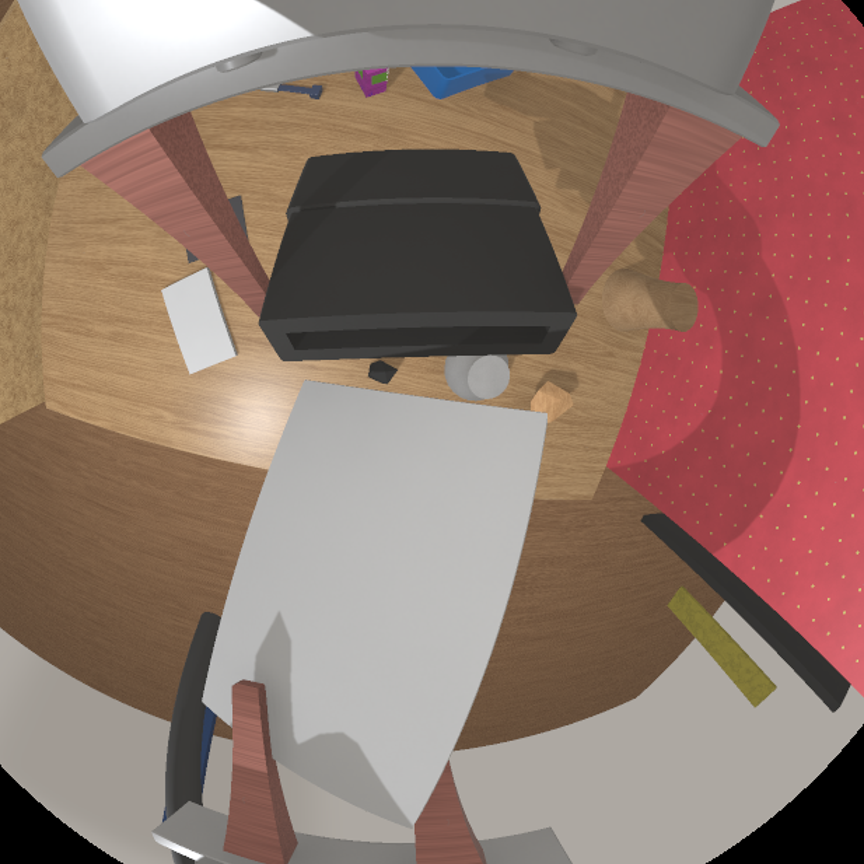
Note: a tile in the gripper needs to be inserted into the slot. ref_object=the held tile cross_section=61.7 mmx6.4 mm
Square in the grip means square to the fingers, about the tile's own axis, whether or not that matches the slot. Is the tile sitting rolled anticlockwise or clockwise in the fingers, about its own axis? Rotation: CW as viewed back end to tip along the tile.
anticlockwise

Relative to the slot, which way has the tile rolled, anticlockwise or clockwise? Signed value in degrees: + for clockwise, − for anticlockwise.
-18.3

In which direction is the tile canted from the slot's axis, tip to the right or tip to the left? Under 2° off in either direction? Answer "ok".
right

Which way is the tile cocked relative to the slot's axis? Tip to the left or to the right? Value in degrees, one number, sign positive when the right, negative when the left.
17.8

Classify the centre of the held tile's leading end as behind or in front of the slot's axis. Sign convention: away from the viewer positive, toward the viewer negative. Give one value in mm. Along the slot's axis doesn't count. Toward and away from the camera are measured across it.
5.6

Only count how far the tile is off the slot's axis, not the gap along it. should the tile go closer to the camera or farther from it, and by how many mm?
closer to the camera, 5.6 mm

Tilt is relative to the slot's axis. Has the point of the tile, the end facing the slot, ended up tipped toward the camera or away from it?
Toward the camera

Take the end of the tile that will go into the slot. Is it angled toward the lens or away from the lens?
Toward the lens
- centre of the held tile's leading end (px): [412, 400]
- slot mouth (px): [419, 336]
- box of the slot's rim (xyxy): [285, 326, 550, 350]
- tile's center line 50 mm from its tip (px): [346, 610]
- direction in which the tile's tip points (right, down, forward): [0.28, -0.87, 0.40]
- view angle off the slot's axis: 56.6°
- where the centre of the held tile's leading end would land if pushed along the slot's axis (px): [411, 349]
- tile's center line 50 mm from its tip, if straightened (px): [419, 624]
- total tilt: 18.0°
